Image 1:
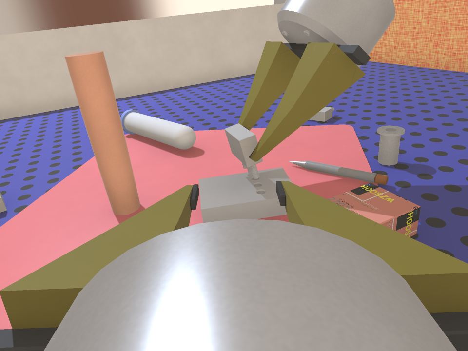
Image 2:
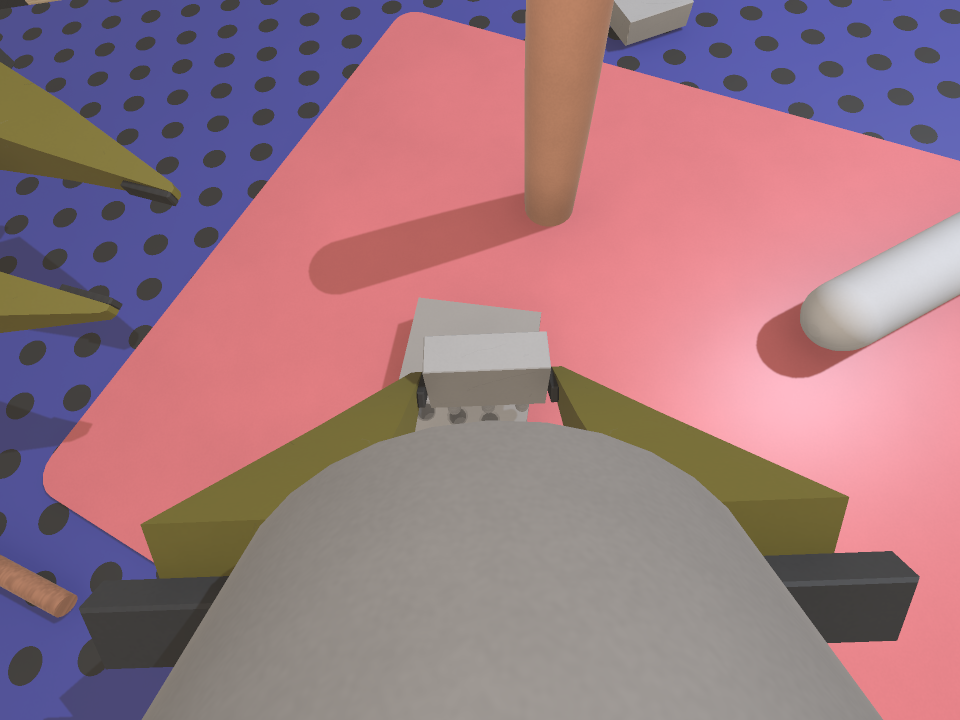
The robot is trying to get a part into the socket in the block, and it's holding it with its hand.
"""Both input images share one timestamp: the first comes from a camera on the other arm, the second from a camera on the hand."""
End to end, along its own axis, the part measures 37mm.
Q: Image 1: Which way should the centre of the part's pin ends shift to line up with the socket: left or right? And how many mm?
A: right, 5 mm
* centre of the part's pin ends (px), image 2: (488, 407)
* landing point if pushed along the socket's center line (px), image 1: (251, 179)

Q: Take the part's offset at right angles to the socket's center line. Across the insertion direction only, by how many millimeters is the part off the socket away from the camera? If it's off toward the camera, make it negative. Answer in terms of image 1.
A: +11 mm
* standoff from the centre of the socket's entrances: 6 mm
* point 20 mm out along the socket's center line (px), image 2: (451, 399)
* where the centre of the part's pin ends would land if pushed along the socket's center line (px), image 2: (489, 412)
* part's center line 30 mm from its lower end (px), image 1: (241, 139)
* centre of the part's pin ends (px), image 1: (251, 172)
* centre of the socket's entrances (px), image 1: (258, 184)
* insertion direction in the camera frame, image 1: [0.10, 0.90, 0.43]

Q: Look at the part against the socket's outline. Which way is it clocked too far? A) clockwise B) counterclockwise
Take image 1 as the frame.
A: B

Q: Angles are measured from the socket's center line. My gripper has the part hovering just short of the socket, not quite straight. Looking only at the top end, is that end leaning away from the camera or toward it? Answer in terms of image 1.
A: Toward the camera.

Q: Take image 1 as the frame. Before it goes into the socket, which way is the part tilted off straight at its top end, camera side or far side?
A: Camera side
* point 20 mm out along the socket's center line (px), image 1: (256, 161)

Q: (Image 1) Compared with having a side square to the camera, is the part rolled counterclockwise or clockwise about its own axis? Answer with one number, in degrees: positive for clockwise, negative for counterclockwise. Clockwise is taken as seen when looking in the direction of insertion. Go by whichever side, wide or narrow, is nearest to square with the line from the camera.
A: -14
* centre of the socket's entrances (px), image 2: (457, 415)
